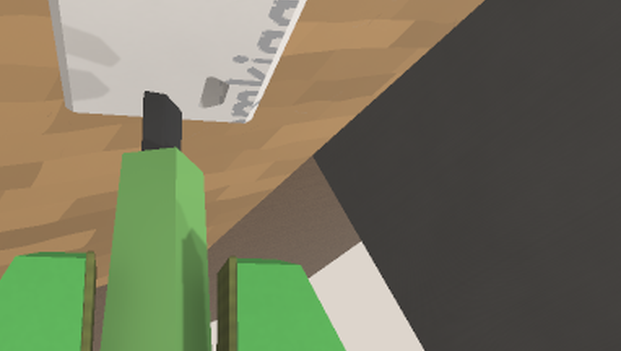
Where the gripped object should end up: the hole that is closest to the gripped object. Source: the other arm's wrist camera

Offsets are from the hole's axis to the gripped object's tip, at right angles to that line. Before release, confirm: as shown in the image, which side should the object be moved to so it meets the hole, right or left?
Right
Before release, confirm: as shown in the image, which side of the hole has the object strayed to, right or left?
Left
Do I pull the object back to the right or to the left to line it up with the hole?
right
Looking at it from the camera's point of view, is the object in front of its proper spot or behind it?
front
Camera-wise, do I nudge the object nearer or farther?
farther
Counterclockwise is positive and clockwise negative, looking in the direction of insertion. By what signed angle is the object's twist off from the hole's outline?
+26°
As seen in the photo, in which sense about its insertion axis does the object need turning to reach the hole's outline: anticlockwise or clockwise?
clockwise
